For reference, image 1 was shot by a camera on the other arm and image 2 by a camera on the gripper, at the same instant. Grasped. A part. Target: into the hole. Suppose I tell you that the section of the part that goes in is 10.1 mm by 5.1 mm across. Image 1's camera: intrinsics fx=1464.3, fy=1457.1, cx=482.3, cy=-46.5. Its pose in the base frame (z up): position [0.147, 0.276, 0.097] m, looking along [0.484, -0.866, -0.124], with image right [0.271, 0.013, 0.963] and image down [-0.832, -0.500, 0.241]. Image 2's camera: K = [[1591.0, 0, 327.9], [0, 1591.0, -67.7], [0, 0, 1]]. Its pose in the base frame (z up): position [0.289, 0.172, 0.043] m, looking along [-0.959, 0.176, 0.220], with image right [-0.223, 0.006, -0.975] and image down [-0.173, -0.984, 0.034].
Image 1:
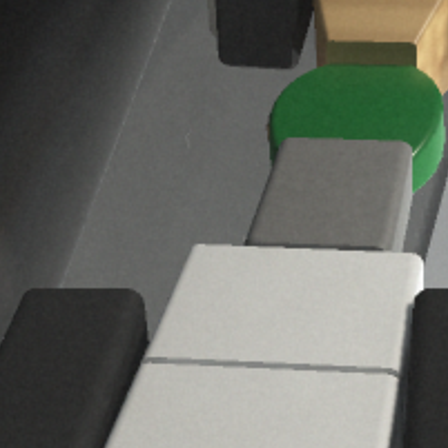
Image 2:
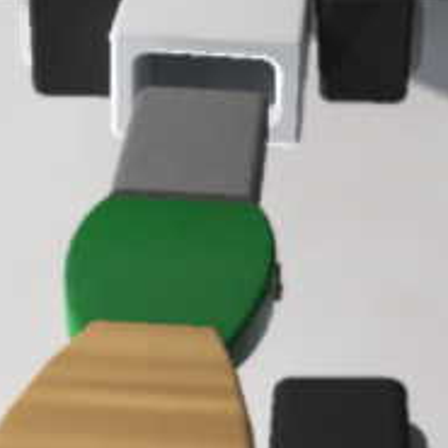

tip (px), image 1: [317, 274]
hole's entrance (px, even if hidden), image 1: [309, 309]
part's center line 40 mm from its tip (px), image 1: [389, 13]
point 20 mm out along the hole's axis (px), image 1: [355, 147]
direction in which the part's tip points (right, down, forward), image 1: [-0.06, 0.40, -0.91]
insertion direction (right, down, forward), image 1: [-0.07, 0.40, -0.91]
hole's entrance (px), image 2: [206, 90]
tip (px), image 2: [202, 116]
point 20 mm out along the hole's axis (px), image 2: [173, 248]
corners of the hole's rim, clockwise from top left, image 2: [137, 53], [276, 61], [274, 125], [137, 117]
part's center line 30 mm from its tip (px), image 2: [149, 393]
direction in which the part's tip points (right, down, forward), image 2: [0.03, -0.44, 0.90]
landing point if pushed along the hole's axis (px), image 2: [208, 90]
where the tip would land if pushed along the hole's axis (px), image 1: [307, 309]
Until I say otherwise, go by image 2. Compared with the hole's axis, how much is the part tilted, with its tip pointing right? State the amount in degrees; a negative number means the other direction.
0
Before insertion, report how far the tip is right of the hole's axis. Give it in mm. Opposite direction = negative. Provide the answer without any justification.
0.1
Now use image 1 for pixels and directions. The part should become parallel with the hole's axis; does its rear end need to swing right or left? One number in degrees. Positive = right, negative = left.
0
